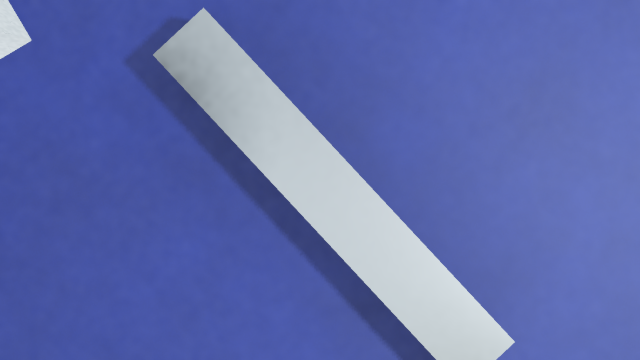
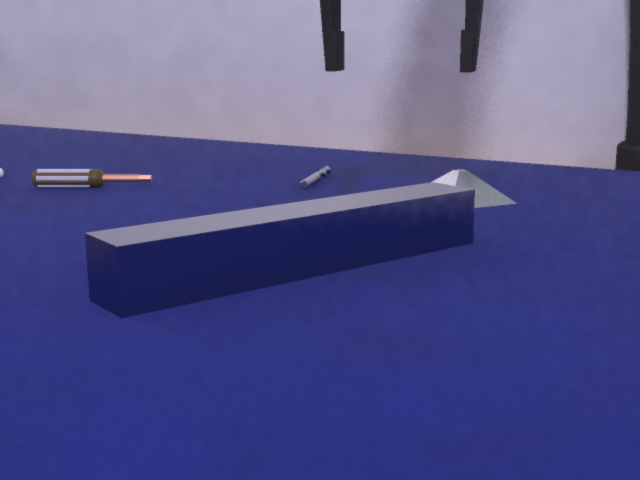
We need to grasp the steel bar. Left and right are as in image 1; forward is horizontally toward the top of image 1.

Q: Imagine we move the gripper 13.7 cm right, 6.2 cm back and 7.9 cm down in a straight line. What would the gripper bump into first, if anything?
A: The steel bar
